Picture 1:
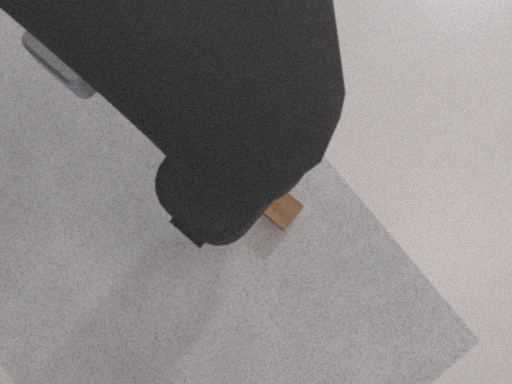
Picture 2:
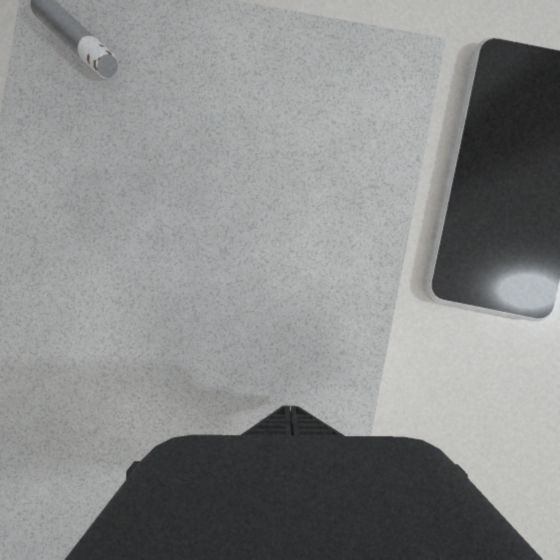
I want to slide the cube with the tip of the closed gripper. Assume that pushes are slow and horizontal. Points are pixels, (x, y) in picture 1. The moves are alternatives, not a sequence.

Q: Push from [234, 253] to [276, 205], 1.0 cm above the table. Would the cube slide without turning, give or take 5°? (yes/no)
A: no

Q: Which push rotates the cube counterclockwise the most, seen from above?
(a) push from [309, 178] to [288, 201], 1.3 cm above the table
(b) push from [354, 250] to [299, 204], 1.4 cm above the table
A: (b)

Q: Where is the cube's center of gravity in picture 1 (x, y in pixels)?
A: [281, 209]

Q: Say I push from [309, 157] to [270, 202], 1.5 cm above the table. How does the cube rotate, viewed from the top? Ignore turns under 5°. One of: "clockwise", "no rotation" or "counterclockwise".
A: counterclockwise

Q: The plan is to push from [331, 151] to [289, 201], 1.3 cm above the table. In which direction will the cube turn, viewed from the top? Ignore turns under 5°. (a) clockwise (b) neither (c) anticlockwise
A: b

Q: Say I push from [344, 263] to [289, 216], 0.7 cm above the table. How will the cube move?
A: It slides along with almost no turn.

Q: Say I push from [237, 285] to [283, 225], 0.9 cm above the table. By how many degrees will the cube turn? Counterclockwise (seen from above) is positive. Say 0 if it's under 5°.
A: 28

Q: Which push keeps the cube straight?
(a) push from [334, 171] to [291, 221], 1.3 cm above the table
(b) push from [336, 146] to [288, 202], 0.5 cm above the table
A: (b)
